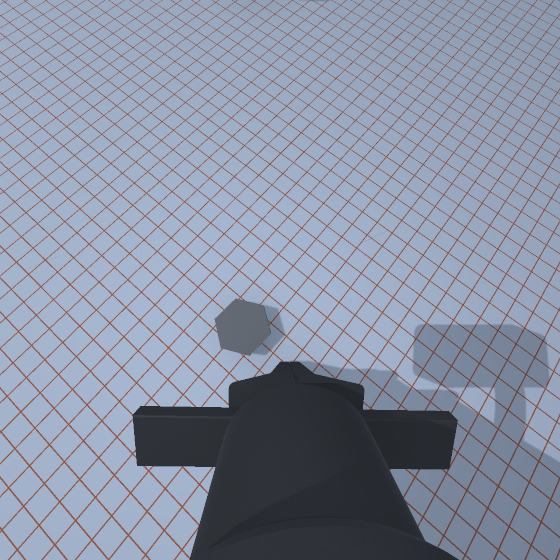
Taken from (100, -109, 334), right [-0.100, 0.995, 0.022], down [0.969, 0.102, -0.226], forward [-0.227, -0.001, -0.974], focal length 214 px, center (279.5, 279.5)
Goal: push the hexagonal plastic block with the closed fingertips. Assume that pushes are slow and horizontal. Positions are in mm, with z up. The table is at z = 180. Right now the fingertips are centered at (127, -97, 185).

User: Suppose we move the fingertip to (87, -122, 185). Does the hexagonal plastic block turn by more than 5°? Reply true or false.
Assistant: true

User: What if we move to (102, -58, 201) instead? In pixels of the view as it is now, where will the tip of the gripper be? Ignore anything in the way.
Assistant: (360, 341)

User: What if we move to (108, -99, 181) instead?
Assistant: (289, 342)

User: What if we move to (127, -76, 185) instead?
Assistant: (321, 376)
